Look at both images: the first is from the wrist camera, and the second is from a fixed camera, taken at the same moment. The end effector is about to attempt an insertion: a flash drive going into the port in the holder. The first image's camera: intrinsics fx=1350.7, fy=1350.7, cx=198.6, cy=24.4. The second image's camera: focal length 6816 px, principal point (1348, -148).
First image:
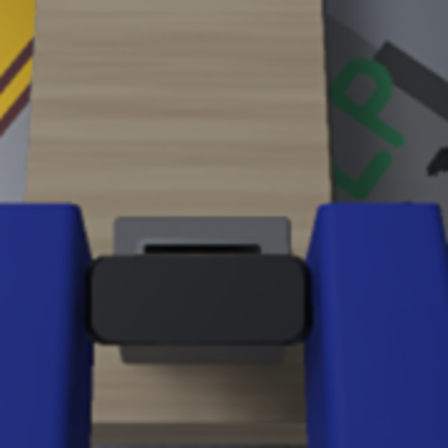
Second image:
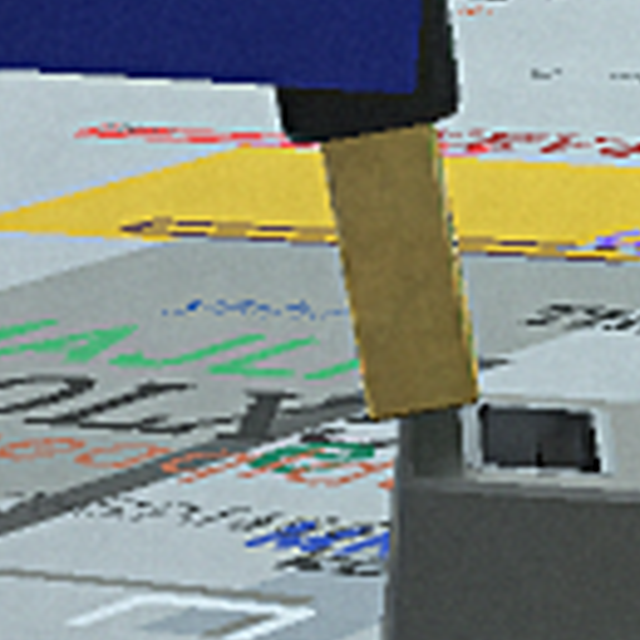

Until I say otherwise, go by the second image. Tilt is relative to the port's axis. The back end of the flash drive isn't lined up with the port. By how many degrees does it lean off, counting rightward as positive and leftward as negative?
-14°
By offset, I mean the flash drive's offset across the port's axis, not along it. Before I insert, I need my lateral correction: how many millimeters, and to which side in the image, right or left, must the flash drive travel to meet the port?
5 mm, right
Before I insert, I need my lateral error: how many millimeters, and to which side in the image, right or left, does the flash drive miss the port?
5 mm, left
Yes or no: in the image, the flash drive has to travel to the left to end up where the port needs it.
No
